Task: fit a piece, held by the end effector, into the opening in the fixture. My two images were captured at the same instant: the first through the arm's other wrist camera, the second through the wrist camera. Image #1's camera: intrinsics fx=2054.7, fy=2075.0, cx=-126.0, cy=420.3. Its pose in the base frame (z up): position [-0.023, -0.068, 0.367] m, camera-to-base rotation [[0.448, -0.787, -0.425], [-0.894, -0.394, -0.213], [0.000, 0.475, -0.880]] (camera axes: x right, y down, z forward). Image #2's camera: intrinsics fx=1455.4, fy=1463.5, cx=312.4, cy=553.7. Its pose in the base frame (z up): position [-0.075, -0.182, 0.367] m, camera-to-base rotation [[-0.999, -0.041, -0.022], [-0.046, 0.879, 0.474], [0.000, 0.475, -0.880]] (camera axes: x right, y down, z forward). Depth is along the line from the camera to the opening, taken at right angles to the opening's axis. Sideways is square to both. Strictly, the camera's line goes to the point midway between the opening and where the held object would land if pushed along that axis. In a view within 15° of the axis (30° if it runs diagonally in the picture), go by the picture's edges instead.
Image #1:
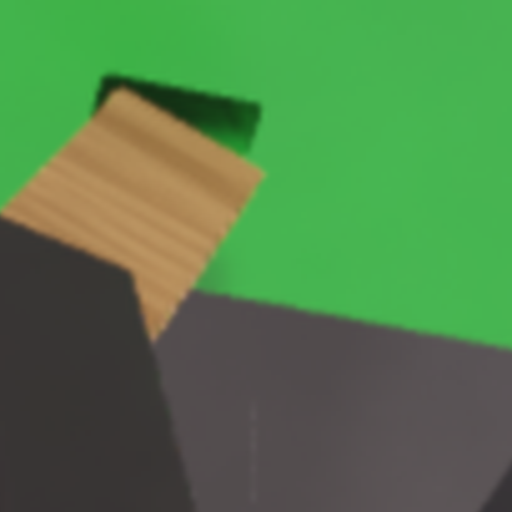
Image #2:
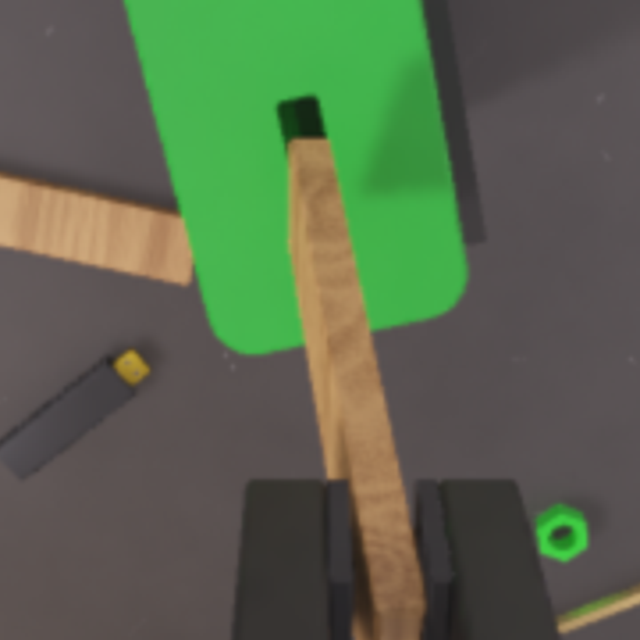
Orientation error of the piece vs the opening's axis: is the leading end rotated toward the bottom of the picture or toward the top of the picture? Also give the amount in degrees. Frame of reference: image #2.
Up, 21 degrees
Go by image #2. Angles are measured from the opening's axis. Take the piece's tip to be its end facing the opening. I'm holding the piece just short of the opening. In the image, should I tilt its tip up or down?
Down
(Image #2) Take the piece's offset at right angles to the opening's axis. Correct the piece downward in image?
No
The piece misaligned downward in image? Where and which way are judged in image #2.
Yes
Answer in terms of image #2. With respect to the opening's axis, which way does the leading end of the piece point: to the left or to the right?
Left
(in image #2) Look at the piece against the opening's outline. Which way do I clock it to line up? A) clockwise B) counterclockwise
B
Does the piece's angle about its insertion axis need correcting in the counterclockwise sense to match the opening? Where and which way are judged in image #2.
Yes.
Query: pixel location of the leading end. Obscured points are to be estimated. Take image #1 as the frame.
x=181, y=149
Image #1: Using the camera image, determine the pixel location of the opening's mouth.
x=175, y=115
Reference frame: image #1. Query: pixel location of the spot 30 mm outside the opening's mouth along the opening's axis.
x=216, y=224
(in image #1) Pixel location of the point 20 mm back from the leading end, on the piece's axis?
x=129, y=212
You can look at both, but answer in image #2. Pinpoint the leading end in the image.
x=308, y=191
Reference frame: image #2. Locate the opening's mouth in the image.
x=309, y=160
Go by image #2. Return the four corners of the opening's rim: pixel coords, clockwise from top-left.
x=274, y=102, x=317, y=92, x=344, y=217, x=302, y=226
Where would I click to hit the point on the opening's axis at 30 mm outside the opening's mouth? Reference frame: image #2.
x=309, y=218
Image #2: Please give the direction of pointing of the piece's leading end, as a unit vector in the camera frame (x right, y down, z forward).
[-0.11, -0.75, 0.65]
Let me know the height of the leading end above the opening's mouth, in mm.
12 mm
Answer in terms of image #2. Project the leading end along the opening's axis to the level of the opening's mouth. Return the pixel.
x=308, y=169
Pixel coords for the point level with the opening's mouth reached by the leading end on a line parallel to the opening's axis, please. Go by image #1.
x=166, y=108
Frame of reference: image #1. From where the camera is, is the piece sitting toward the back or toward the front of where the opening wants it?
front
